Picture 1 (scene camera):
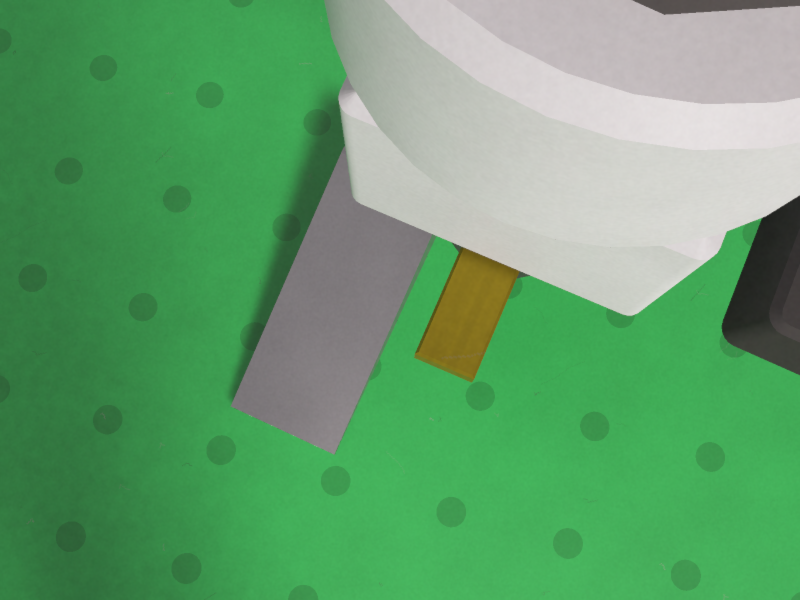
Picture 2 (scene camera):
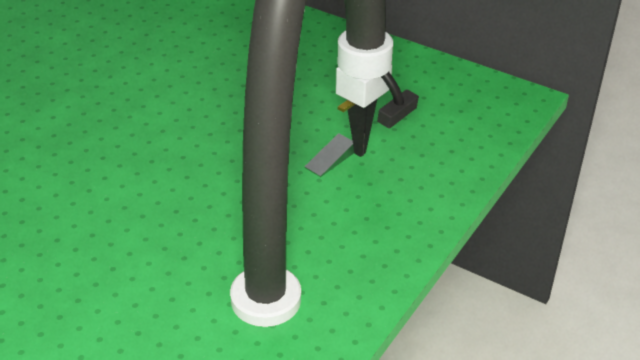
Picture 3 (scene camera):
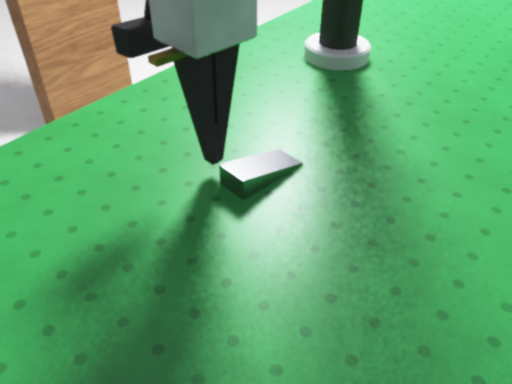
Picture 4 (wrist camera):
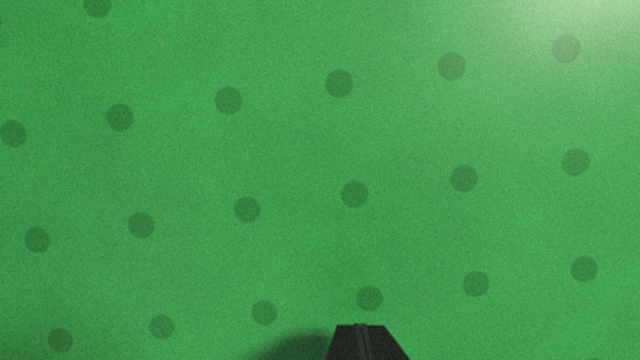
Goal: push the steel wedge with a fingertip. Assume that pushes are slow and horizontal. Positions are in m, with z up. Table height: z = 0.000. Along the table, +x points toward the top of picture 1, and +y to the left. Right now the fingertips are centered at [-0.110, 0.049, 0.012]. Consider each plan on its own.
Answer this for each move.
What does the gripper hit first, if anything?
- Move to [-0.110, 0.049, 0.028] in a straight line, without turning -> Nothing
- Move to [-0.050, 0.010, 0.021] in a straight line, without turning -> Nothing
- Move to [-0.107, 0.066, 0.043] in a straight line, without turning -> Nothing
